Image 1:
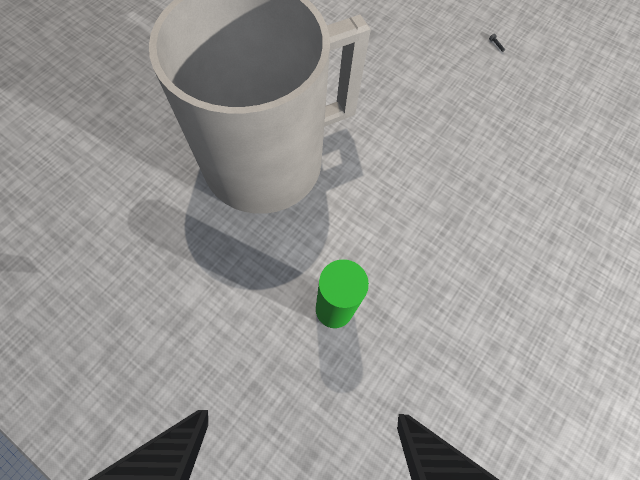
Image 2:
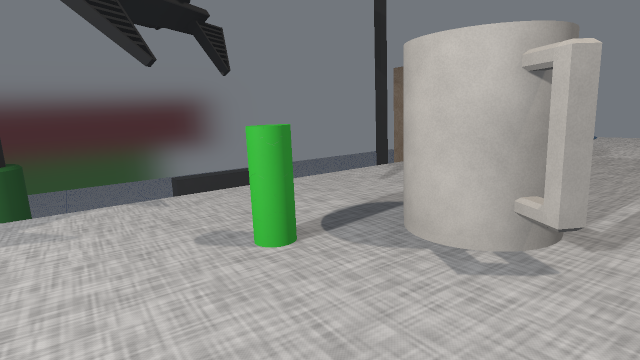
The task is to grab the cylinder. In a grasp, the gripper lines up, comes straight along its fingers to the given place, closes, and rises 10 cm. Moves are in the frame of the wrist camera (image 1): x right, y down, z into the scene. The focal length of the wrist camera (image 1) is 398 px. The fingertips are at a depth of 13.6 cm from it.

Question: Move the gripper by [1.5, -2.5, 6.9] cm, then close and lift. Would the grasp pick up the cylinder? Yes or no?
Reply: No
